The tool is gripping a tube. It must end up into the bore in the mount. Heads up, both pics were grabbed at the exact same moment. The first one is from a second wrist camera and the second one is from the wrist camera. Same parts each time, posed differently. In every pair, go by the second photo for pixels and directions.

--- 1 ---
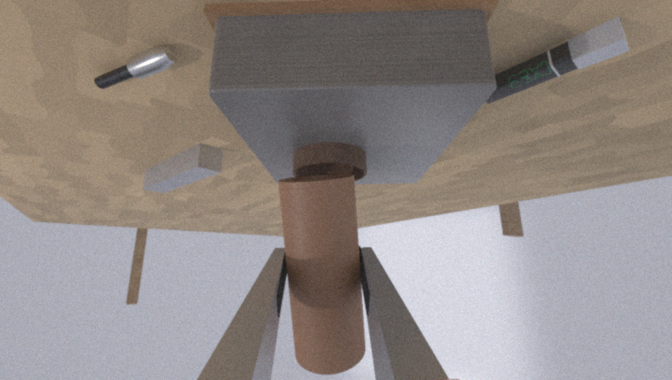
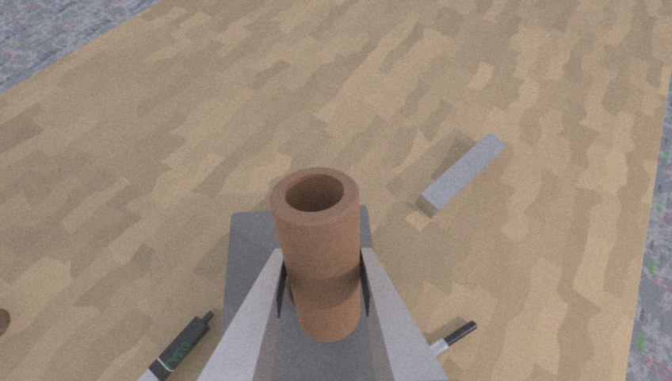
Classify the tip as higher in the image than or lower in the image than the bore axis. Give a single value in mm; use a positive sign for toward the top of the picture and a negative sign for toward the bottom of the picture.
-19
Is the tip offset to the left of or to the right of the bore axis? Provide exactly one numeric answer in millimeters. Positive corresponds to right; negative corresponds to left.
8
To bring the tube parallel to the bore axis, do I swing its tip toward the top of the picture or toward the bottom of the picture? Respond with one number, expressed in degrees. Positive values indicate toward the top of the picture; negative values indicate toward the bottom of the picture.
22
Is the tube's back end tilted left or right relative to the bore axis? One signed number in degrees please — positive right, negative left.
-5
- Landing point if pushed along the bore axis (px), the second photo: [329, 312]

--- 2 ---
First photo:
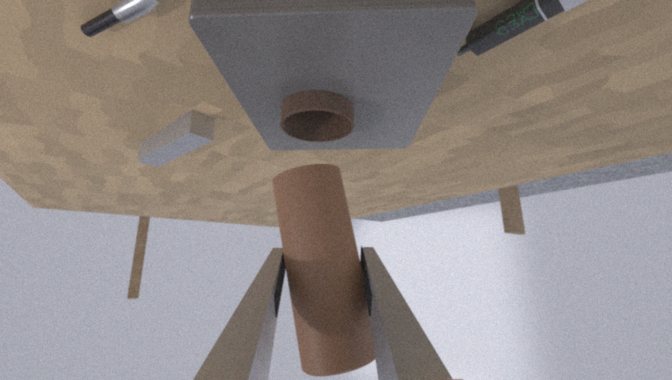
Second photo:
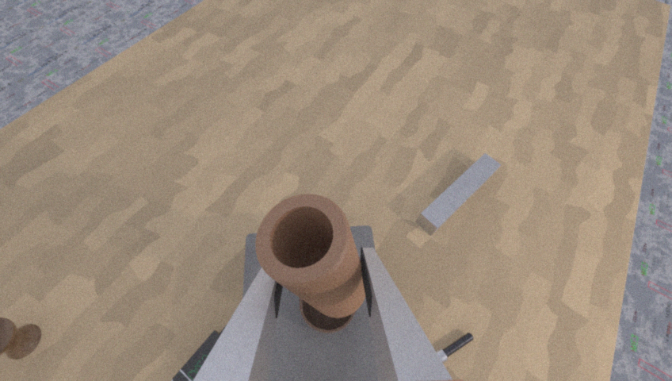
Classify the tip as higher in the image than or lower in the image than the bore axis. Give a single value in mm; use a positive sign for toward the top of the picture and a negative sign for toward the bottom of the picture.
4
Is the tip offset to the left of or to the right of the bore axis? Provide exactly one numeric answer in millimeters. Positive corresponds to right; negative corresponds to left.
6
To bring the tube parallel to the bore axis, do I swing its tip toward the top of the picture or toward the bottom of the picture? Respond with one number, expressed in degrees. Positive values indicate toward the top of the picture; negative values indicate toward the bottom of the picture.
-1
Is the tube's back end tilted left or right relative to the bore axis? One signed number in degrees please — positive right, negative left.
-11
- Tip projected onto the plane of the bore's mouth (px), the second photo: [336, 294]

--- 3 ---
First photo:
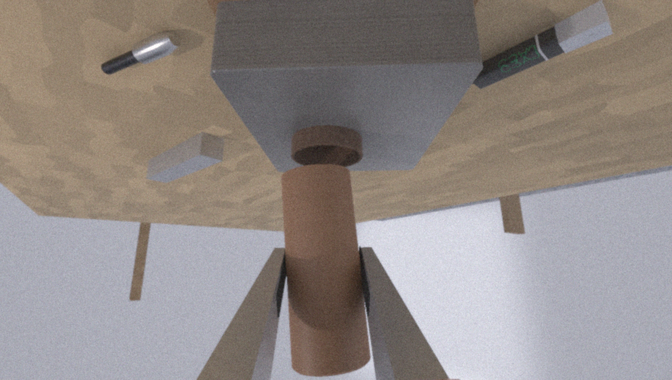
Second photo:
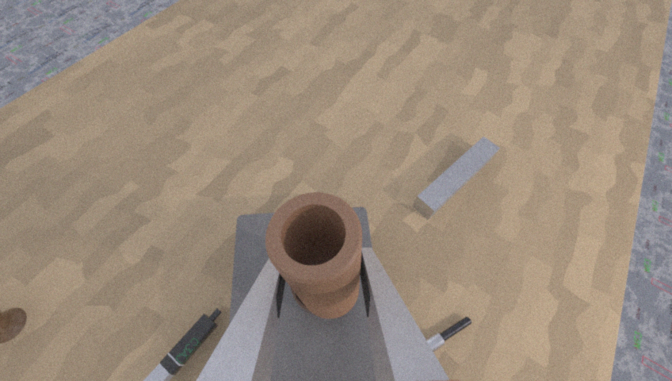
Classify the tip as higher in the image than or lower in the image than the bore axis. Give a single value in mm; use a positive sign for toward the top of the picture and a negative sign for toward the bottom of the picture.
-7
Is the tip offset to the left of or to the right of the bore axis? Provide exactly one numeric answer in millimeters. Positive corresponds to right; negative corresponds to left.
7
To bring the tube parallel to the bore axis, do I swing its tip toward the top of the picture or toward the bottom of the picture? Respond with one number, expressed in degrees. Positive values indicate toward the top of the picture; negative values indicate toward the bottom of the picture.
0
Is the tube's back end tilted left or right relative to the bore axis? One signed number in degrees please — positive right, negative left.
-5
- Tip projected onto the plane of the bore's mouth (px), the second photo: [329, 291]

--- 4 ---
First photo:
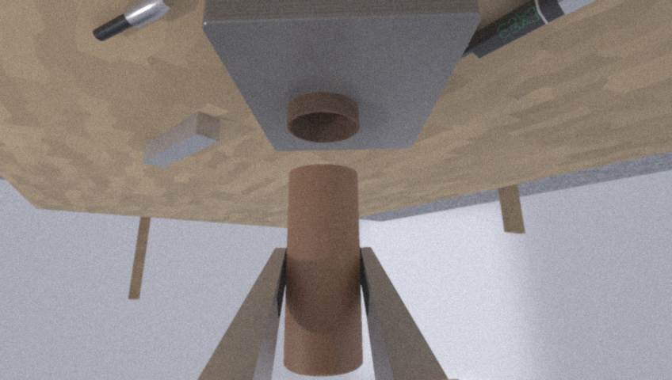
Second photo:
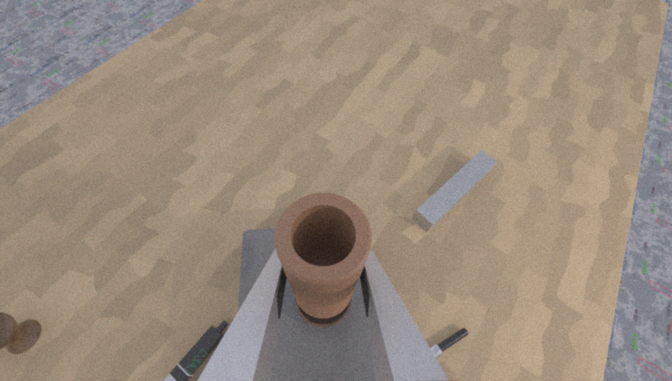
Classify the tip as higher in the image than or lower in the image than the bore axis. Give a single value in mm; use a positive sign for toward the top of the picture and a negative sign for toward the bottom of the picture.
0
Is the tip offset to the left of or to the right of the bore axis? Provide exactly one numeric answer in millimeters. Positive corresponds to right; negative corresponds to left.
0
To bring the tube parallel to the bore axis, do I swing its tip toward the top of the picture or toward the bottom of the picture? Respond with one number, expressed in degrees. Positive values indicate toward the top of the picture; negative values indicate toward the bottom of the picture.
0
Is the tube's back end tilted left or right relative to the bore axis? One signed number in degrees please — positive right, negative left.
0
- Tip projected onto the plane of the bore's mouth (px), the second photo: [323, 295]
